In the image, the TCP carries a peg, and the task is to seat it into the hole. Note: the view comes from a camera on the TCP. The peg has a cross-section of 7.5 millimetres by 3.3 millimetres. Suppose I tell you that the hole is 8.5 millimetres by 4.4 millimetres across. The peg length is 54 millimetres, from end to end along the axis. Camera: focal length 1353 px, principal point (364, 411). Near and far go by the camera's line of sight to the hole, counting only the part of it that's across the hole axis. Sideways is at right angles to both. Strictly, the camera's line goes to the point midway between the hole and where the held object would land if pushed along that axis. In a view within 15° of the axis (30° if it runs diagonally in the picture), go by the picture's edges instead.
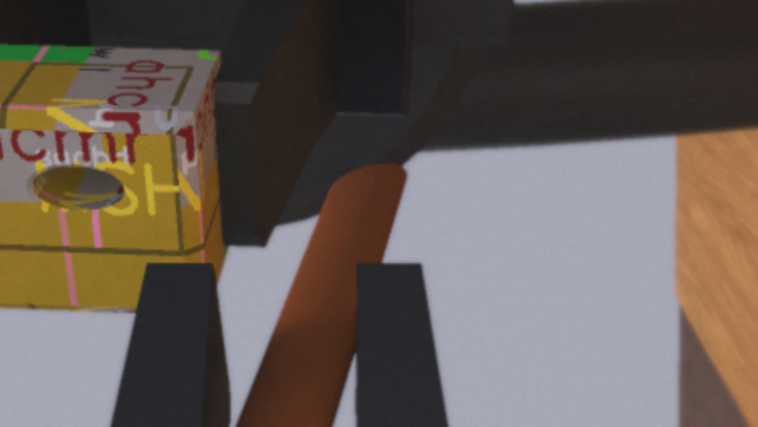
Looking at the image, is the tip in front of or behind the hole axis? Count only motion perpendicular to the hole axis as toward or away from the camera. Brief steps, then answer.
Tip at (368, 183), hole at (77, 190)
Gap along the axis ≈ 3.1 mm
Pushed straight in, it lands at (370, 168)
Its miss has a component of 120.3 px toward the viewer
Scale that way ≈ 10.02 px/mm
Offset = 120.3 / 10.02 = 12.0 mm
Answer: in front

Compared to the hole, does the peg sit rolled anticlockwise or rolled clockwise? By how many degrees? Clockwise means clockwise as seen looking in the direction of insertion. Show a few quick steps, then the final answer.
Across its tip, its midline runs from (330, 196) to (406, 170)
Matched to the hole, that would run from (326, 180) to (409, 186)
So it's rolled about 24° anticlockwise
Answer: anticlockwise, 24 degrees

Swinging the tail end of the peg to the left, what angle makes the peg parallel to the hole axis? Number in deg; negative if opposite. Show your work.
Tip at (368, 183)
30 mm back along its center line: (301, 373)
If it were straight, that would be at (342, 375)
The difference has a component of 37.7 px to the left
At about 14.47 px/mm, that's 37.7 / 14.47 = 2.6 mm
Its tail end leans asin(2.6 / 30) = 5° that way, so its tip points to the right
Answer: -5

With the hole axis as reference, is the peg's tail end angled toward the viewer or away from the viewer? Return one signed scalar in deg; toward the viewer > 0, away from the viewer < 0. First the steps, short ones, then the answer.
If it were straight, the peg would be seen about 26° from end-on
It's seen about 27° from end-on
Its tail end leans 27 - 26 = 1° away from the viewer, so its tip points toward the viewer
Answer: -1

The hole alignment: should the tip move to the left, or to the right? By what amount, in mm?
left, 24.0 mm

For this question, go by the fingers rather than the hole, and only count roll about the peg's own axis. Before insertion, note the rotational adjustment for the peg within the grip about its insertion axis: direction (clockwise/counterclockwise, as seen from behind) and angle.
Clockwise, 24°

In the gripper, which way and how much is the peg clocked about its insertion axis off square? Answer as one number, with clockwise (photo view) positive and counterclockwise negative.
-24°
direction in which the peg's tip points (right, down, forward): [0.15, -0.57, 0.81]
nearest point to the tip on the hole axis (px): (69, 205)
